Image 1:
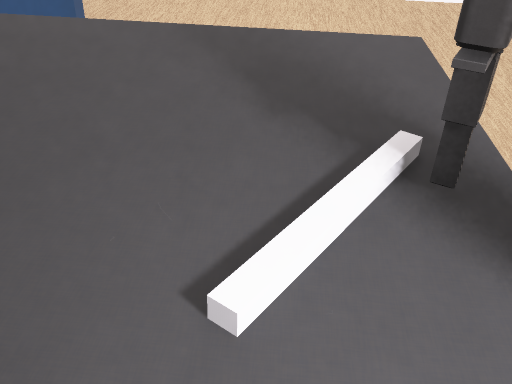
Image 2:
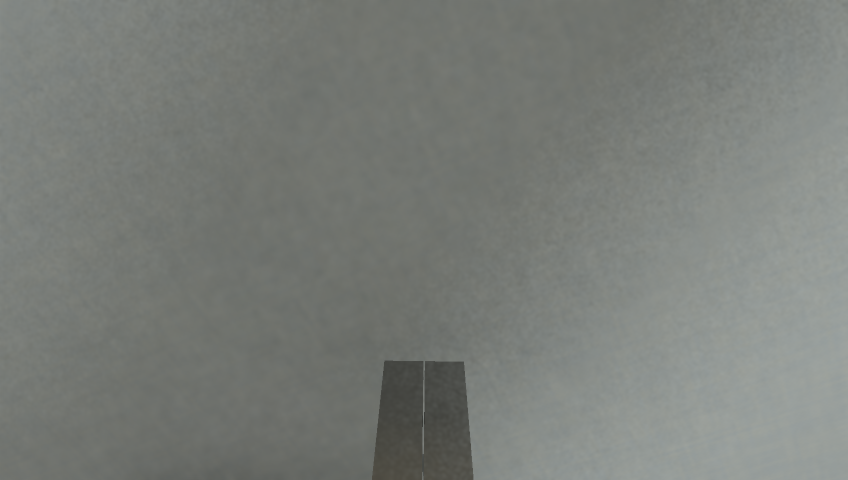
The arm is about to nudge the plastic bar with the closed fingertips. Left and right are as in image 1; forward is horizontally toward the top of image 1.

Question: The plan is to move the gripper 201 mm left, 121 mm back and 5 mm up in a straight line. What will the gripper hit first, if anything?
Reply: The plastic bar
